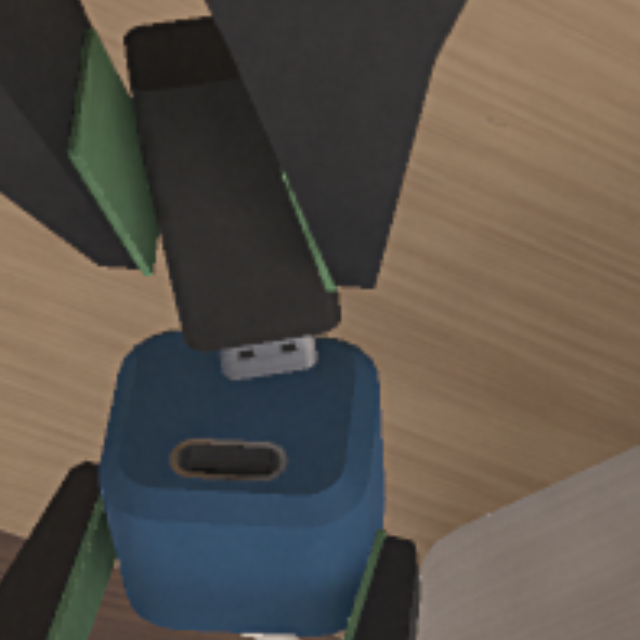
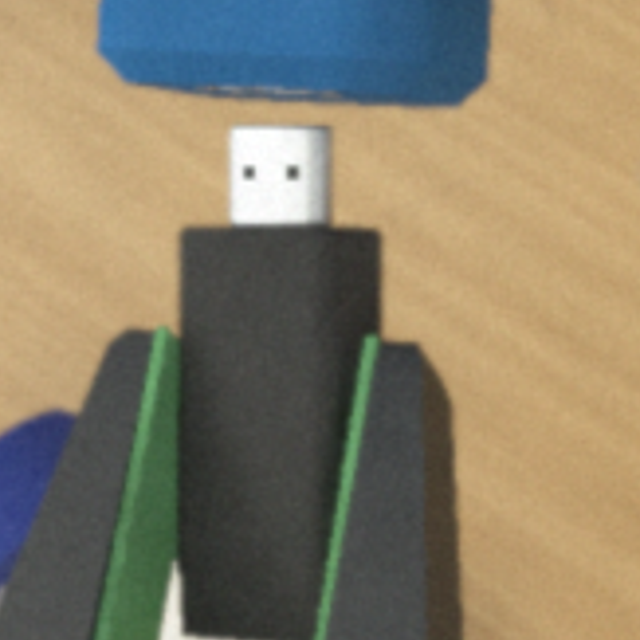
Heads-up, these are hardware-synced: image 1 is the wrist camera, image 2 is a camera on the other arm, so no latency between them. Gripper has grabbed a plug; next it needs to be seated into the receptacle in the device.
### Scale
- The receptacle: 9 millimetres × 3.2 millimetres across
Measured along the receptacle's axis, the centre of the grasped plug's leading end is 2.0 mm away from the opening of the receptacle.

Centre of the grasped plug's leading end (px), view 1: [270, 365]
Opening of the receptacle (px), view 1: [228, 460]
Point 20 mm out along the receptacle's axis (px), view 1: [204, 305]
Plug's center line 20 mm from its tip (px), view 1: [240, 202]
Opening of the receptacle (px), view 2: [268, 90]
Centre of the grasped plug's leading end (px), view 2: [281, 126]
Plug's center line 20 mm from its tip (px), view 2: [279, 411]
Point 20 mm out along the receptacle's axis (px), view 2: [252, 391]
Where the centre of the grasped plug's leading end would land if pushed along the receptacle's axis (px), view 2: [283, 98]
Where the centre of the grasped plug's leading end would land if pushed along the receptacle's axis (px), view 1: [272, 379]

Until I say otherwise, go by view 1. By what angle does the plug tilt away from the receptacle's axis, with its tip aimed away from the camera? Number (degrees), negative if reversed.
-1.4

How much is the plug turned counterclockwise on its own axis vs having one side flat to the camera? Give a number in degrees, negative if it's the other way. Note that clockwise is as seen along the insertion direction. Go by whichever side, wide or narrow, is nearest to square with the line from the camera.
-0.5

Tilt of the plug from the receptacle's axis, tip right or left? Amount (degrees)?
2.2° right

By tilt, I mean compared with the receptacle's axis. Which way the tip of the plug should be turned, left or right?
It should be turned to the left.

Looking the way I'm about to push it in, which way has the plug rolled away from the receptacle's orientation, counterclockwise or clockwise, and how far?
Counterclockwise, 13.9°.

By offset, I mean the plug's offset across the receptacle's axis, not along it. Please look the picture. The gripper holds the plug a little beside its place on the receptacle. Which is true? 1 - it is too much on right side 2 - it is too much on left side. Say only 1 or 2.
1

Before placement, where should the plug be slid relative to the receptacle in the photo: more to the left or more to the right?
It should be slid more to the left.

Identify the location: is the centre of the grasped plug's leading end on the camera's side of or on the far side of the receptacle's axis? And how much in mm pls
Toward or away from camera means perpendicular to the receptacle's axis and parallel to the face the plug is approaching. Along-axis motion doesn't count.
8 mm to the far side

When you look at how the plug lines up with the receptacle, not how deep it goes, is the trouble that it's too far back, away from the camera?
Yes

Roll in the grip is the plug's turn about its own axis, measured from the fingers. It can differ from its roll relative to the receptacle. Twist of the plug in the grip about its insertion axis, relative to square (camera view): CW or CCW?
CCW

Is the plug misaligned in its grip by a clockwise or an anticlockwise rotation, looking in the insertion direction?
Anticlockwise

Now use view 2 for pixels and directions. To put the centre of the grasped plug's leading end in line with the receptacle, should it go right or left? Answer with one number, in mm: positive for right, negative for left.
-1

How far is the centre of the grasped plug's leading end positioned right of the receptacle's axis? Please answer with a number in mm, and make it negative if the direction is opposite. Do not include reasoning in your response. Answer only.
1

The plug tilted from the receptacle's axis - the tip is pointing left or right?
Left

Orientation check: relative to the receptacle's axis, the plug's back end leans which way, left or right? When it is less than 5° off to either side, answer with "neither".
neither
